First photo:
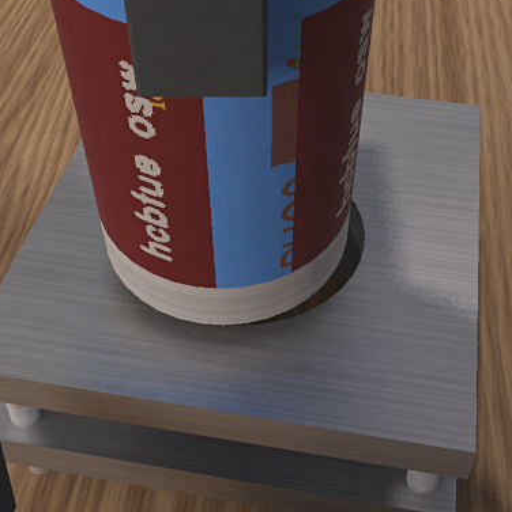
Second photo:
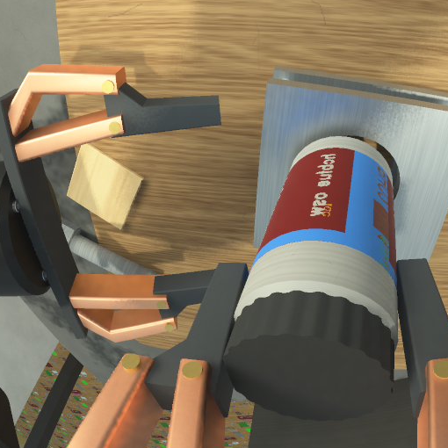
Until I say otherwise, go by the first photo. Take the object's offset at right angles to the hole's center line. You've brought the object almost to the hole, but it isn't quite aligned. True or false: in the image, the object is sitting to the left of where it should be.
True

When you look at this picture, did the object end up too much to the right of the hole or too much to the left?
left

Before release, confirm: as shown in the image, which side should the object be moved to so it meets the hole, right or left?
Right

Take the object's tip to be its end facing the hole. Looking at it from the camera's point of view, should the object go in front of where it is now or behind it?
behind

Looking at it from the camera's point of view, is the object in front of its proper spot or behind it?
front

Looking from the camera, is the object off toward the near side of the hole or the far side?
Near side

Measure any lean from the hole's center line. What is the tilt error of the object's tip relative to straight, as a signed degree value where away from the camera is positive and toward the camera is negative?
+6°
